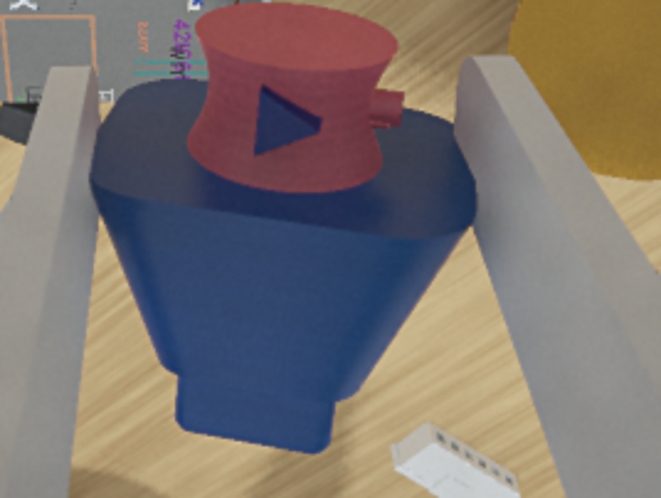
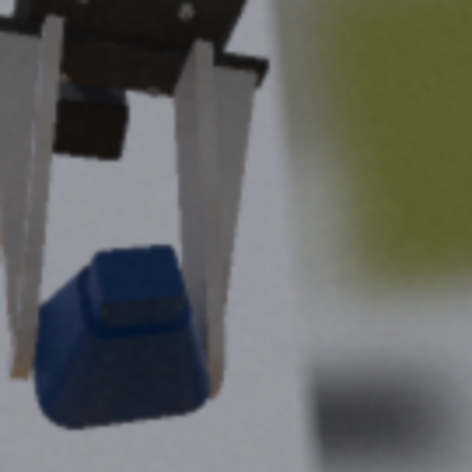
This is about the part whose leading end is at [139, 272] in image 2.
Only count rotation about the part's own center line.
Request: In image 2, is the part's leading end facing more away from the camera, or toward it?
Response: toward

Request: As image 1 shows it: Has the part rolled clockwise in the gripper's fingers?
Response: yes

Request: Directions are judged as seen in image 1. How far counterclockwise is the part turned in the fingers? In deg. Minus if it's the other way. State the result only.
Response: -11
